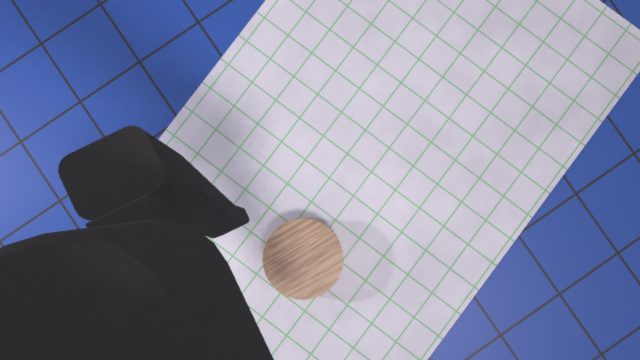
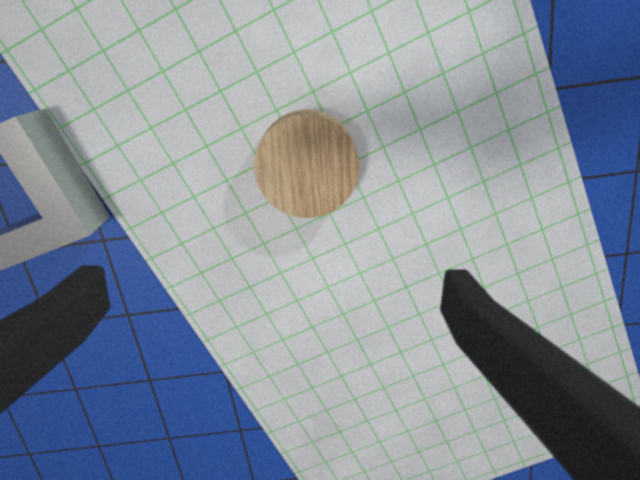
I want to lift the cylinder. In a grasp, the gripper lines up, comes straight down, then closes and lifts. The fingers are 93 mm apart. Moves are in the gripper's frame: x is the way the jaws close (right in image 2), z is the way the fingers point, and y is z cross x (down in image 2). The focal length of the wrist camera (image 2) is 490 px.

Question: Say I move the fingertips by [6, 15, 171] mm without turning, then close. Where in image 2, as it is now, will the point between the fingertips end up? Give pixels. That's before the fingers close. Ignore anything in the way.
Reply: [306, 176]

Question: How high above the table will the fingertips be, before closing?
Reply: 6 mm

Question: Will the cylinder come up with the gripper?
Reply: Yes.

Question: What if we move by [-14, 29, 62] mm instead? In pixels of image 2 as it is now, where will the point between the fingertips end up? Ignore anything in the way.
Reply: [254, 279]

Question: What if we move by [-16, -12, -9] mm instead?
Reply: [209, 266]

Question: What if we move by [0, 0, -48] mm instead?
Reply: [256, 413]

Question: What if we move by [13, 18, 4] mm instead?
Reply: [320, 336]
